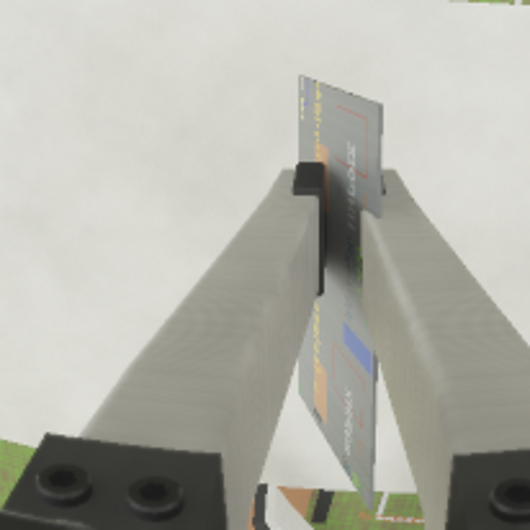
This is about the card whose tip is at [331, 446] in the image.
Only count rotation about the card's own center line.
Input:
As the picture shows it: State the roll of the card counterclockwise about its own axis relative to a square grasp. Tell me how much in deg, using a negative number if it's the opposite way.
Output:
18

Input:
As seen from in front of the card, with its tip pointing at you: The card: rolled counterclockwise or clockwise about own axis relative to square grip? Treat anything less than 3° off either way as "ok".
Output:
clockwise

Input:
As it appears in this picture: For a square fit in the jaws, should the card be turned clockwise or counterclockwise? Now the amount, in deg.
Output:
clockwise, 18°

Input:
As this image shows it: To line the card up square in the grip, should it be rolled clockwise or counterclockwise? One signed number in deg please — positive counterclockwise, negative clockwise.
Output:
-18
